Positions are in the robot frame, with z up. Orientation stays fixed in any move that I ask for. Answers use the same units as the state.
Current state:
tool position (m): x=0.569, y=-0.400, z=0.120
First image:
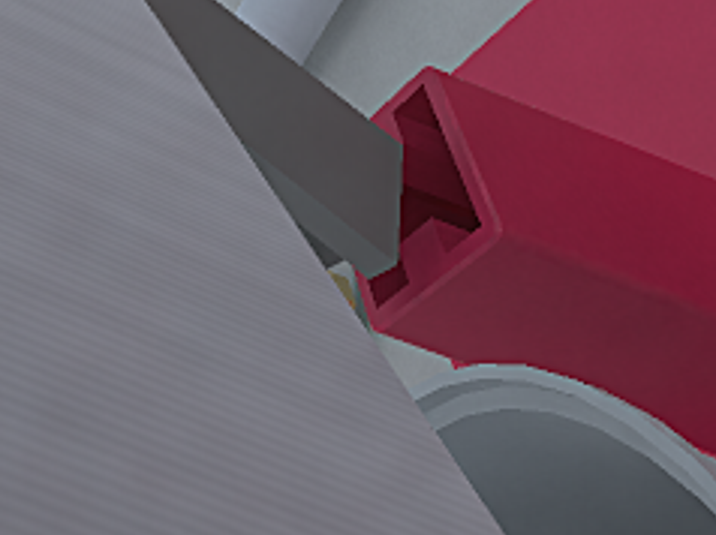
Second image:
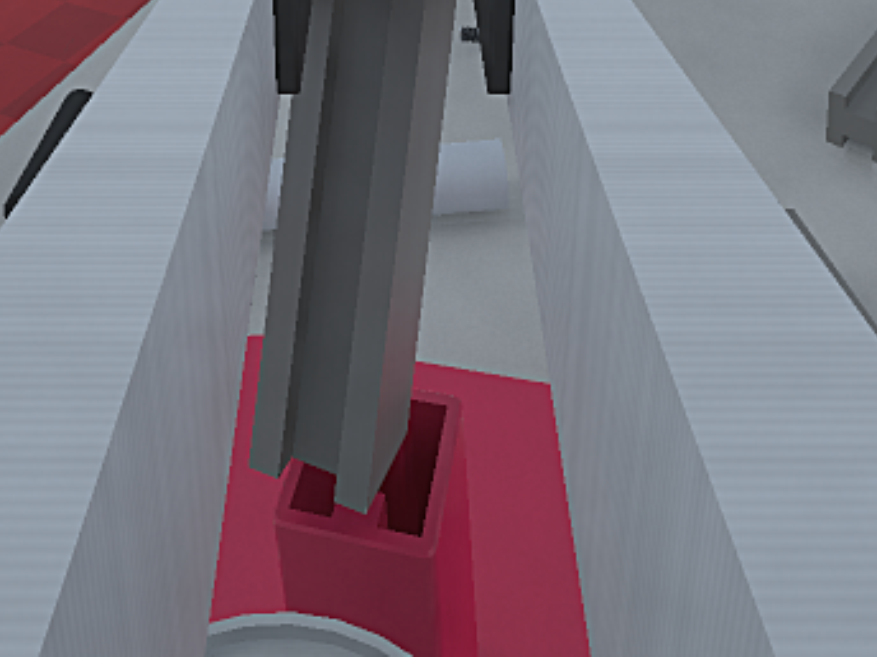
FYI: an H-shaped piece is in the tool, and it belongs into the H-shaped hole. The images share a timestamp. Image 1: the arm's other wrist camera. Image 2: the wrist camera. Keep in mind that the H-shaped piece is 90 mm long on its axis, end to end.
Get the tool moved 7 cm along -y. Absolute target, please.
x=0.569, y=-0.470, z=0.120
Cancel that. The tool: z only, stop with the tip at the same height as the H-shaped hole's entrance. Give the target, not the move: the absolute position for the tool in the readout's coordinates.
x=0.569, y=-0.400, z=0.115
